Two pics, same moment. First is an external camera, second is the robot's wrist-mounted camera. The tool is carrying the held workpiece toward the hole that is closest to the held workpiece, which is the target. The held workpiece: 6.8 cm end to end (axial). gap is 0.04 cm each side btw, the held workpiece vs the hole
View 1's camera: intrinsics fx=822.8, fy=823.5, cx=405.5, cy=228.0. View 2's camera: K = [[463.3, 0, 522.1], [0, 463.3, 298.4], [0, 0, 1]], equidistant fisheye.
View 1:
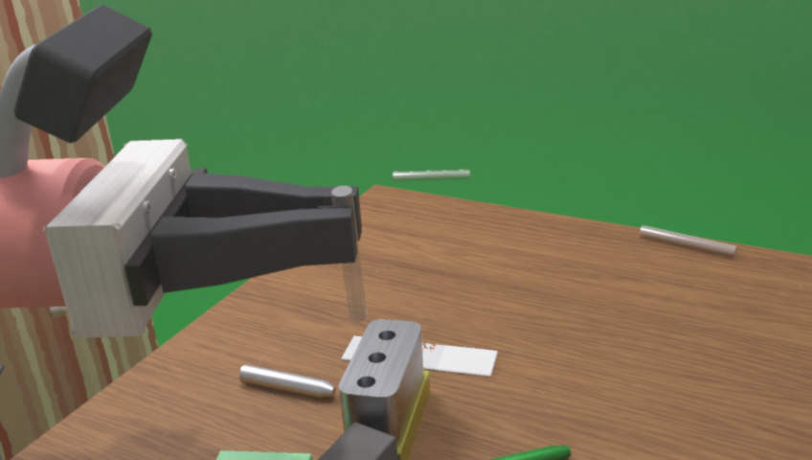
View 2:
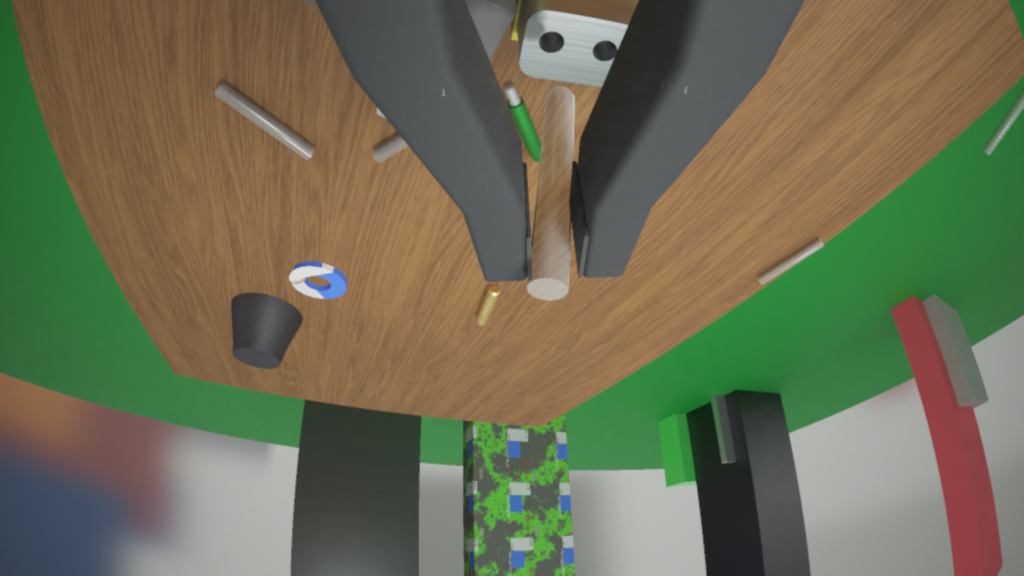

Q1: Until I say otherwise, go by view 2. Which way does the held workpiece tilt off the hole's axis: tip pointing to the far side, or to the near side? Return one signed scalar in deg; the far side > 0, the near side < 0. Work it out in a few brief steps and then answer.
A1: If it were straight, the held workpiece would be seen about 35° from end-on
It's seen about 34° from end-on
Its tail end leans 35 - 34 = 1° to the near side, so its tip points to the far side
So: 1

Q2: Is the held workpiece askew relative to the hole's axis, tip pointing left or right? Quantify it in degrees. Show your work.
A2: Tip at (560, 96)
50 mm back along its center line: (552, 222)
If it were straight, that would be at (580, 224)
The difference has a component of 27.9 px left
At about 4.44 px/mm, that's 27.9 / 4.44 = 6.3 mm
Its tail end leans asin(6.3 / 50) = 7° that way, so its tip points right
So: 7 degrees right

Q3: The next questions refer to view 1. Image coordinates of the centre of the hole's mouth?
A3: (366, 381)

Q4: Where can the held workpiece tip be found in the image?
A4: (358, 317)

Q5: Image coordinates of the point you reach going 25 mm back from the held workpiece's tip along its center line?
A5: (352, 273)

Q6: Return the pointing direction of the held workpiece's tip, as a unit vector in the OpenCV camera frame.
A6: [0.07, 0.83, 0.56]

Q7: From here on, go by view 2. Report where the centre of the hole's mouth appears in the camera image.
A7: (551, 42)

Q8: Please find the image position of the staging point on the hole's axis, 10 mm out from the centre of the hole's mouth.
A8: (554, 55)

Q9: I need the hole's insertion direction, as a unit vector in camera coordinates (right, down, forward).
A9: [-0.04, -0.86, 0.51]

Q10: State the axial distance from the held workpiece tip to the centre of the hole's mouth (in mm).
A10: 36.8

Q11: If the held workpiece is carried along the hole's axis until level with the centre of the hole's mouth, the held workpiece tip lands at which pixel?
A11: (550, 40)

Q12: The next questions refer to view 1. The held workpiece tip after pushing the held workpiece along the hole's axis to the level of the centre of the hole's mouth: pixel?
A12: (364, 382)
